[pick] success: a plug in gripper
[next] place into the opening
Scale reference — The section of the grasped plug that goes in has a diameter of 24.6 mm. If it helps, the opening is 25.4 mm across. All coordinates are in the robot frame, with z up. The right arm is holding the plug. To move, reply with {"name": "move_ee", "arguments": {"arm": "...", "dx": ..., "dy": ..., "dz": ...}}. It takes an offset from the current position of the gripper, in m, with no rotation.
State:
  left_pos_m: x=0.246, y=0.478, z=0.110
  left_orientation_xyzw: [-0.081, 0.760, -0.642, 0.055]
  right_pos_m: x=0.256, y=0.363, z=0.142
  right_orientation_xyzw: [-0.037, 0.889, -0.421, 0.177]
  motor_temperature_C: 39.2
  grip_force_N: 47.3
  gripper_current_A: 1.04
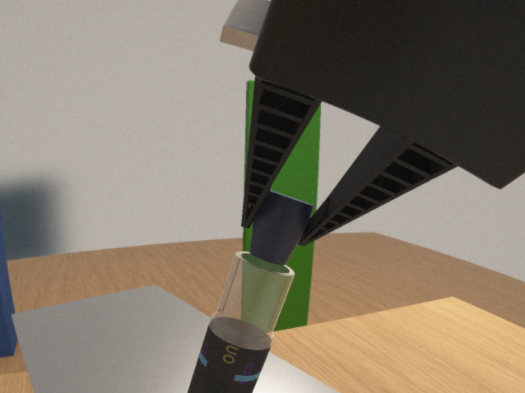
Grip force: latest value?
47.3 N
